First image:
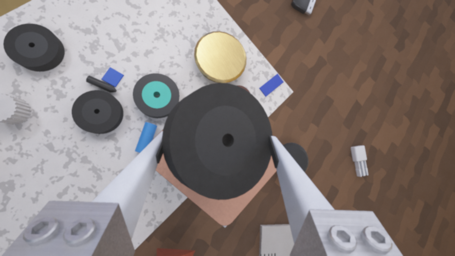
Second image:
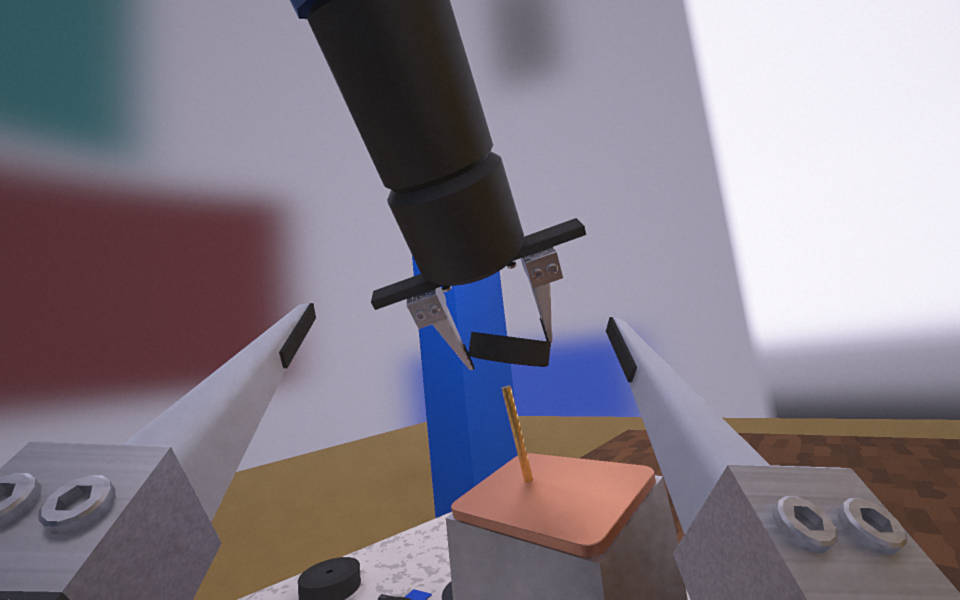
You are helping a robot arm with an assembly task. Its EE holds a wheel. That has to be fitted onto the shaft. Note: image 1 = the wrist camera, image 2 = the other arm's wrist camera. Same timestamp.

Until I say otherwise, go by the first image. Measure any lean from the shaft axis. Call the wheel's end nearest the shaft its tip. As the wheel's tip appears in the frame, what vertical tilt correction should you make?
Tip tilted up
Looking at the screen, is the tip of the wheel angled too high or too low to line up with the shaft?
Too low
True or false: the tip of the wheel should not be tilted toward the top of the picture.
False
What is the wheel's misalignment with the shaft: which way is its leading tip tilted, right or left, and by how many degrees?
Left, 21 degrees
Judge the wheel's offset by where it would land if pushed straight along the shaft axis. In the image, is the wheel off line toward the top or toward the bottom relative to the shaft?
Toward the top
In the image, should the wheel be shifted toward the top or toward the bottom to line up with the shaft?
Toward the bottom
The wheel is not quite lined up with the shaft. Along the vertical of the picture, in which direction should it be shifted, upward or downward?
Downward
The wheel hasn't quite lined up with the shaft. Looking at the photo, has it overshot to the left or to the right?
It has overshot to the right.
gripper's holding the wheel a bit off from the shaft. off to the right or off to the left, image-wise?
to the right
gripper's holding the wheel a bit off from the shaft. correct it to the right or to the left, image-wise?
to the left
